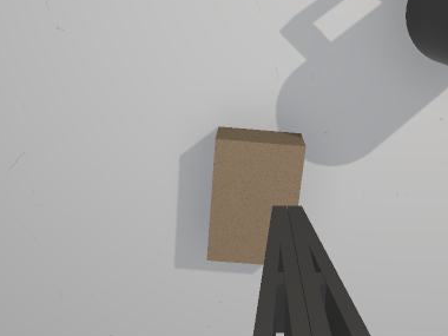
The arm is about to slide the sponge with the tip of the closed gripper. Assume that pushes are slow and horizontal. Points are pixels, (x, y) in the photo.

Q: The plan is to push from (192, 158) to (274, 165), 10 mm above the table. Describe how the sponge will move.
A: It slides, and turns clockwise by about 40° (seen from above).
